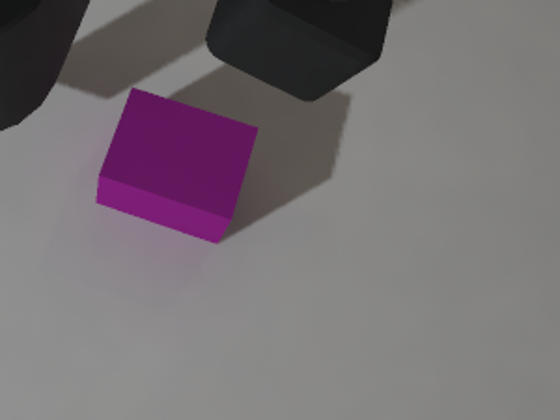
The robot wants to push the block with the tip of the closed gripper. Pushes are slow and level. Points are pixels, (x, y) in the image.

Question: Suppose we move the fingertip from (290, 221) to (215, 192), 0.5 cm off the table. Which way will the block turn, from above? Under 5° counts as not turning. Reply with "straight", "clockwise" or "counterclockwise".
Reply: straight
